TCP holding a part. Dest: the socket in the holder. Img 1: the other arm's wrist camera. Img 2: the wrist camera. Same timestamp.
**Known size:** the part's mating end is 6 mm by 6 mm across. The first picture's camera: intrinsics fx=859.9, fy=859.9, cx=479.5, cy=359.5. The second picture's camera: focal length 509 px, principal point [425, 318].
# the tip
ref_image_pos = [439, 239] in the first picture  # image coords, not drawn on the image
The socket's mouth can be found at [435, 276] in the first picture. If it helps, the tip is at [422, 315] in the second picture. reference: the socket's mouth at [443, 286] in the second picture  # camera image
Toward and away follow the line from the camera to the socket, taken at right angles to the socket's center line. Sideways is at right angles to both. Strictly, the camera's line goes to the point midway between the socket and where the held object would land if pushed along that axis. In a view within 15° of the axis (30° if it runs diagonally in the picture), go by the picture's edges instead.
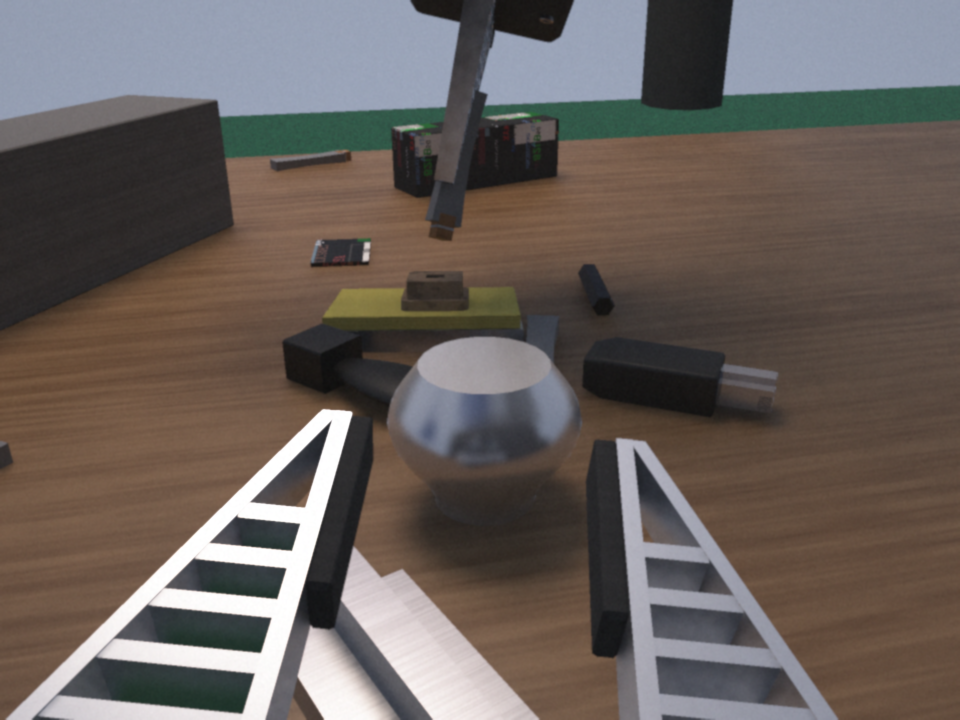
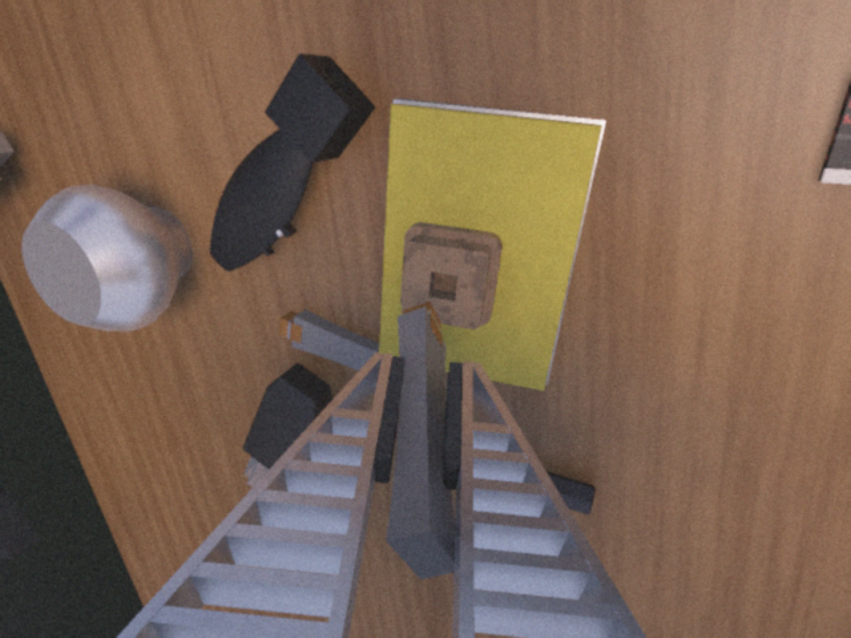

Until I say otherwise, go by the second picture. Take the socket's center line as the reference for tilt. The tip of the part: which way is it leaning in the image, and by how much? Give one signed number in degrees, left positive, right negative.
19°
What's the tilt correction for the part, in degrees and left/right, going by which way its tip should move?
19° right
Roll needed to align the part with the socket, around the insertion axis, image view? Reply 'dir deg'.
cw 26
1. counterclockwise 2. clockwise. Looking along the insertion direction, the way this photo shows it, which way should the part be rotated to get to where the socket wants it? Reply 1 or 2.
2
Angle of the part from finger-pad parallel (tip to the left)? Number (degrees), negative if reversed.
5
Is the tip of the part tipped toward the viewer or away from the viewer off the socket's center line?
toward
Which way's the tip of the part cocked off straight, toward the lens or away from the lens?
Toward
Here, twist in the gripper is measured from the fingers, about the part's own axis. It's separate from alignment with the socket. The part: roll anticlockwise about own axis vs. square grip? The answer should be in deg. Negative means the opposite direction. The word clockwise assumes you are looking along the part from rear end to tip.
27
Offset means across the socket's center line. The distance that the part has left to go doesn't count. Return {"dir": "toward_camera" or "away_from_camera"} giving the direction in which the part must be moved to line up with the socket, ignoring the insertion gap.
{"dir": "toward_camera"}
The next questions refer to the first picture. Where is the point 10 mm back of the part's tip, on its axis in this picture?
[445, 209]
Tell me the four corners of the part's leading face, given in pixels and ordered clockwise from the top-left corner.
[428, 237], [435, 236], [451, 241], [444, 241]
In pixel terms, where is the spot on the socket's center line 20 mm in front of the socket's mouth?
[433, 216]
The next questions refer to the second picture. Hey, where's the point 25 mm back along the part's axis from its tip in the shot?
[423, 407]
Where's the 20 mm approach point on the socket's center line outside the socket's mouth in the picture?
[421, 323]
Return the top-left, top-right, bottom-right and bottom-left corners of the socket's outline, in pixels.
[430, 271], [458, 275], [455, 301], [428, 296]
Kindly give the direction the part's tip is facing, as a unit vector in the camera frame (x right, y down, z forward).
[-0.01, -0.62, 0.79]
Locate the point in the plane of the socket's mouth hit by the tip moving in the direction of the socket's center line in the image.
[435, 293]
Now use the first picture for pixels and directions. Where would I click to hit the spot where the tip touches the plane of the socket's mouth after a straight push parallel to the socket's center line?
[440, 276]
